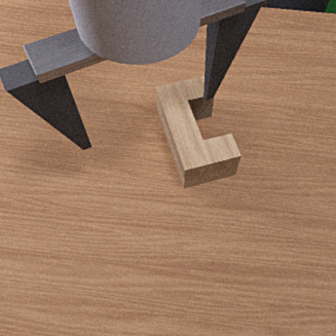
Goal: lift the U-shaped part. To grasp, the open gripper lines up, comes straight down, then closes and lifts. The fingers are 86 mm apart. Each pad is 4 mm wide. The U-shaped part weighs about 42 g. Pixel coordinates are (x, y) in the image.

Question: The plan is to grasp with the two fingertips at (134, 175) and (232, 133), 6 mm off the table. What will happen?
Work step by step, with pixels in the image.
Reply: Way in: clear.
The fingers overlap it by 22 mm from their tips.
Width at the pads: 21 mm
Once gripped, the pads press on it about 10° from head-on.
Weight: about 42 g
Center of mass: (191, 131), 14 mm horizontally from the middle of where it's gripped
The pads can hold that.
Answer: It's held firmly, and lifts cleanly.
